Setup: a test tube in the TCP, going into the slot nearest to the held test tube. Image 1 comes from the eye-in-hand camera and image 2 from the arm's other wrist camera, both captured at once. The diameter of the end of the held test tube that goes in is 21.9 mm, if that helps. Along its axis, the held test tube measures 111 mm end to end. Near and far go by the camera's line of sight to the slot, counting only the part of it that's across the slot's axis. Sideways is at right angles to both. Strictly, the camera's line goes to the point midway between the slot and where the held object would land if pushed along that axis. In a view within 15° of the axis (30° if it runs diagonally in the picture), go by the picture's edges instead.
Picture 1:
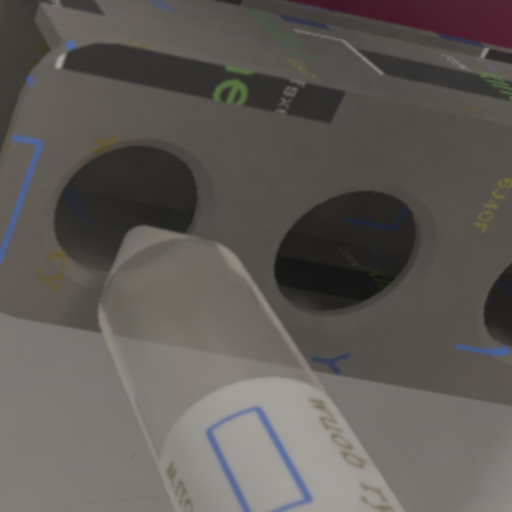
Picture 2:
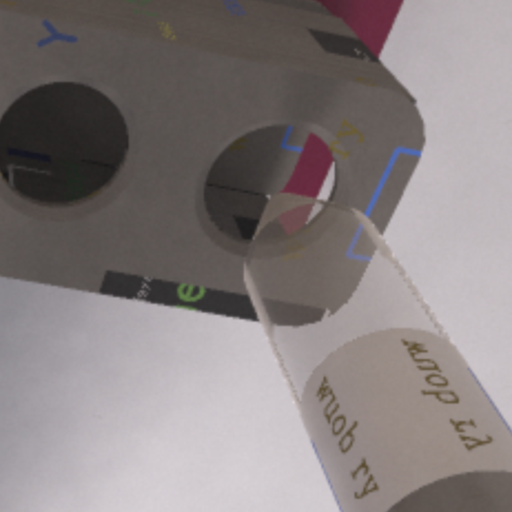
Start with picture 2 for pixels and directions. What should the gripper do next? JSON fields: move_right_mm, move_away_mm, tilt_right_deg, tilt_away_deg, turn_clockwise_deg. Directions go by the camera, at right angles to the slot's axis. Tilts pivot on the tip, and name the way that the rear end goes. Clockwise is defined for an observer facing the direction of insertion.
{"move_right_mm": -0.1, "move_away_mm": 0.6, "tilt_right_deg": 0, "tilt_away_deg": 0, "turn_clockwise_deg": 0}
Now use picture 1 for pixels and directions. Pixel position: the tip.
(140, 240)
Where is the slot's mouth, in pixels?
(129, 218)
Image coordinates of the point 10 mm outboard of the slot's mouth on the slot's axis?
(144, 246)
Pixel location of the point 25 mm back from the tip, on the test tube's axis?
(183, 322)
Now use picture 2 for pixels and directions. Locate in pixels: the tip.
(281, 206)
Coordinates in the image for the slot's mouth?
(272, 191)
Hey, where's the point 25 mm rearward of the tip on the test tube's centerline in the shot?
(321, 279)
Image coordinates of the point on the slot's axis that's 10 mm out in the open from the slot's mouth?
(286, 217)
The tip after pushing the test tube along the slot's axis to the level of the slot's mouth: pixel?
(272, 188)
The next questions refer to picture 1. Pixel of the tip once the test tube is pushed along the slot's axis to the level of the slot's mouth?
(130, 221)
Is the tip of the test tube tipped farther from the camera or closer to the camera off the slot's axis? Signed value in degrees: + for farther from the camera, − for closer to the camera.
0
